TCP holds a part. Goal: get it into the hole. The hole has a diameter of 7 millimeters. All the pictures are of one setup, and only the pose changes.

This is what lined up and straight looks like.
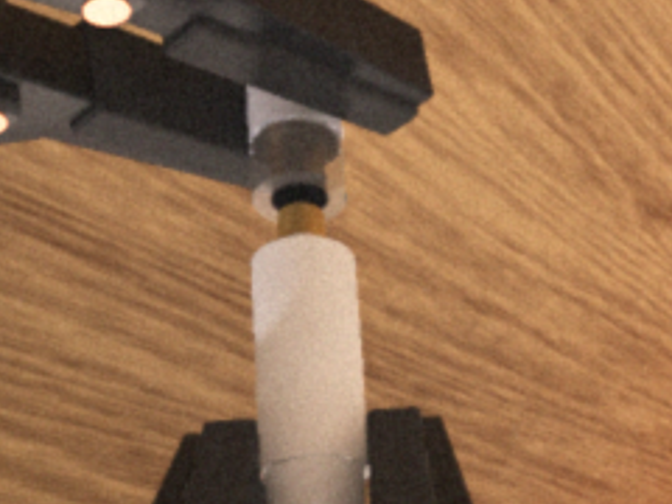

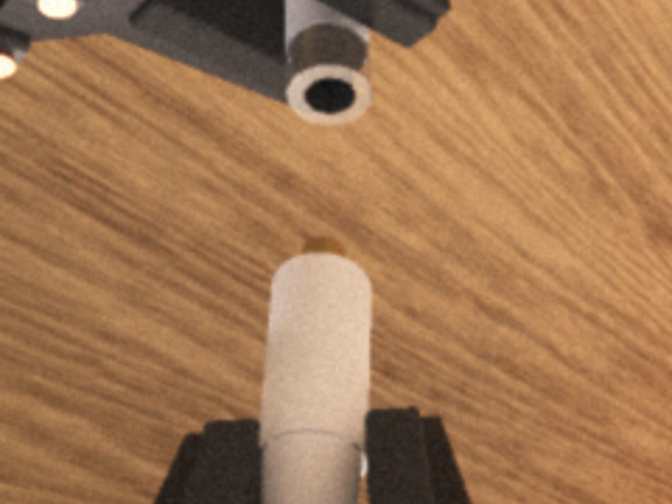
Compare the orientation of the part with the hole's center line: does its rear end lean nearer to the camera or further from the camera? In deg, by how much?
12° nearer

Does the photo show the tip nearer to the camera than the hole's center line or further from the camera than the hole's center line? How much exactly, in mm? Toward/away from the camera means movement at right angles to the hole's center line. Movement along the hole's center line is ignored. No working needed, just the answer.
1 mm nearer

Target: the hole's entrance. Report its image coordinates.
(329, 96)

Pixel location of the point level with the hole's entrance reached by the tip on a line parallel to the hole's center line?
(318, 93)

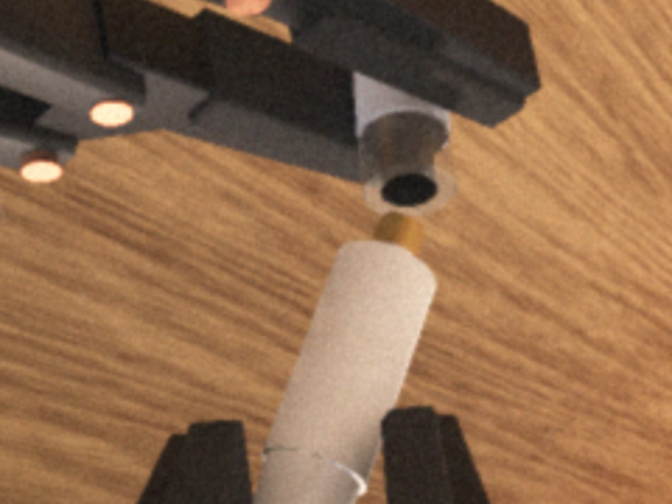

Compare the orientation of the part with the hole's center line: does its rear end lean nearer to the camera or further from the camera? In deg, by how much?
2° nearer

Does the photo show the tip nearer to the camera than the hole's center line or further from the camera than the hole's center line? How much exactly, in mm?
0 mm

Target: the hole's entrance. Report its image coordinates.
(409, 191)

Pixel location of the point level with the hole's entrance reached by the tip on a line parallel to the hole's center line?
(399, 190)

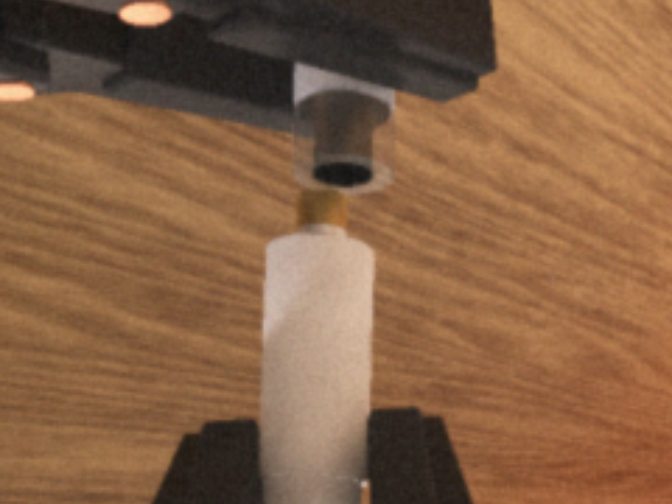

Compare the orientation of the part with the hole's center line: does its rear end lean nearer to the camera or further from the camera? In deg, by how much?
0°

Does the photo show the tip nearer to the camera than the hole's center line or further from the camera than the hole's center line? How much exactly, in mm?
3 mm further

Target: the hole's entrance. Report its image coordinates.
(342, 175)

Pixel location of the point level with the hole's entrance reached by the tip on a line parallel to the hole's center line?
(322, 184)

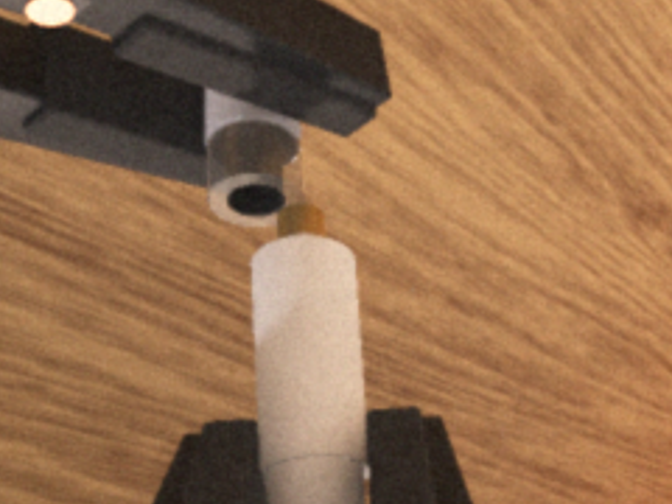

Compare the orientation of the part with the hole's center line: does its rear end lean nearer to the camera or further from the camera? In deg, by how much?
0°

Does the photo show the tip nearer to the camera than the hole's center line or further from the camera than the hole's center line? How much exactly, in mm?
0 mm

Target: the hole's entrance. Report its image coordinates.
(256, 200)

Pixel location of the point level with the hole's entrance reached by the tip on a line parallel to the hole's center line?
(299, 200)

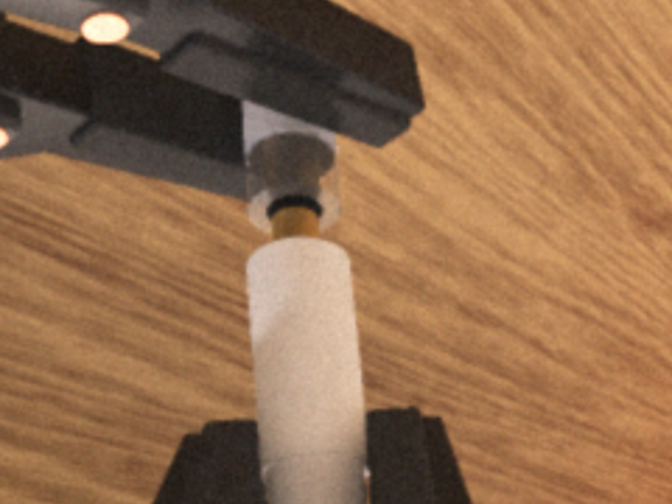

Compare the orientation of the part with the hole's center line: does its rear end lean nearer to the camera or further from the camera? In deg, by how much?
2° nearer

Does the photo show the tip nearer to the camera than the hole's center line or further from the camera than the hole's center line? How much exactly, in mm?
2 mm nearer

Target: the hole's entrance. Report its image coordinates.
(294, 211)

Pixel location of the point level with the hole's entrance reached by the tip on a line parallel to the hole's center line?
(293, 203)

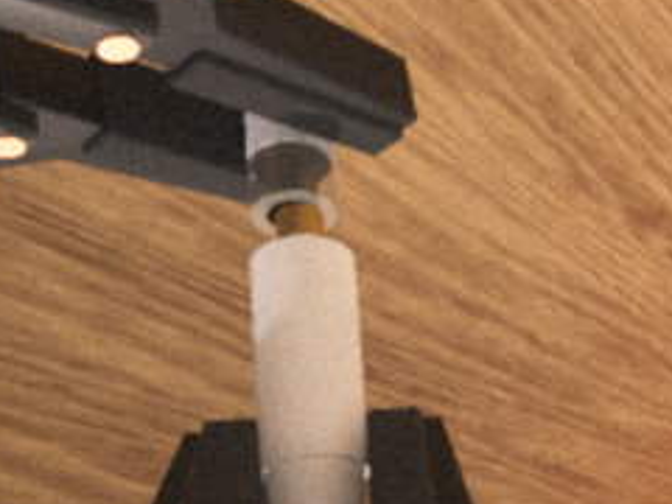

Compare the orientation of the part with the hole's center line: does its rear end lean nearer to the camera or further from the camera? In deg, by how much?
0°

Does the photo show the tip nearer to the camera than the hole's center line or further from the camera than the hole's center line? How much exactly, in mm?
12 mm nearer

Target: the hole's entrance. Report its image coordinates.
(293, 215)

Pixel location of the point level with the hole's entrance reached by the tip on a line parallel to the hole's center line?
(296, 162)

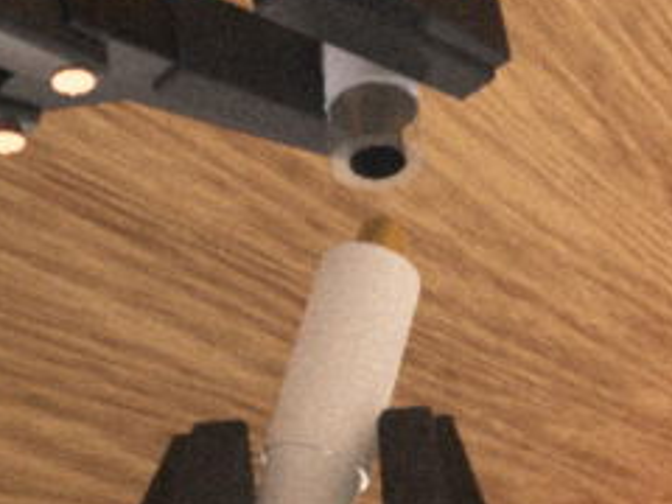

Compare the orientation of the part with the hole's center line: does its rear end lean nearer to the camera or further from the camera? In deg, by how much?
6° nearer

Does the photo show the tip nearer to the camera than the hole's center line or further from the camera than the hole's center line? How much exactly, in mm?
4 mm further

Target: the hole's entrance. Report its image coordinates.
(377, 163)

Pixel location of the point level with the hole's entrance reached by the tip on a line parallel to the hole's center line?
(379, 183)
